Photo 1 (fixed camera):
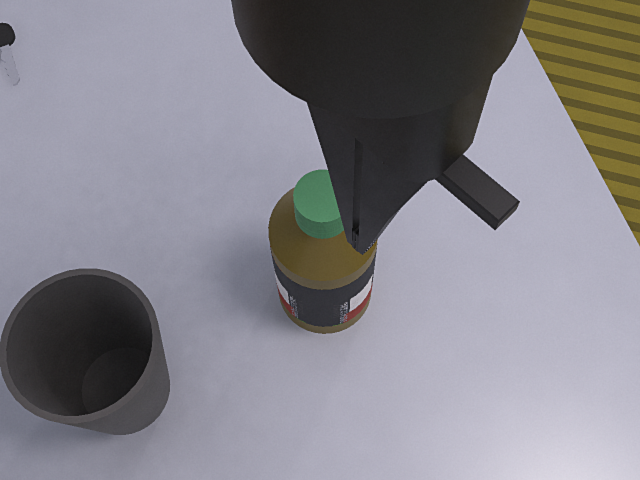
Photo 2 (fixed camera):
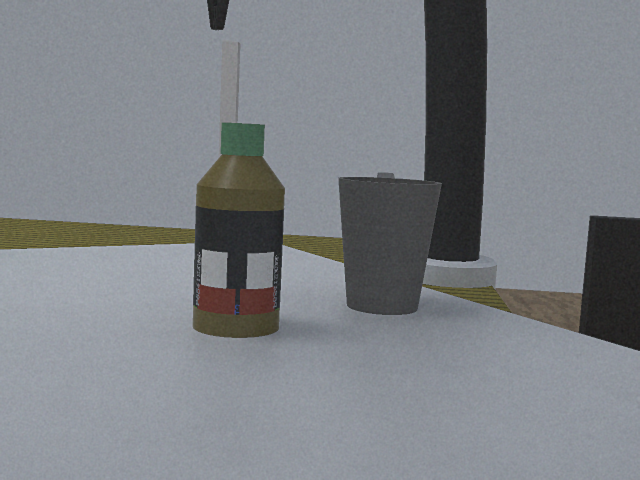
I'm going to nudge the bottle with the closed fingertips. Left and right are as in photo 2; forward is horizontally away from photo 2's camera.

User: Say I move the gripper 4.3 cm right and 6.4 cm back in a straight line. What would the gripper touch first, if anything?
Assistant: Nothing
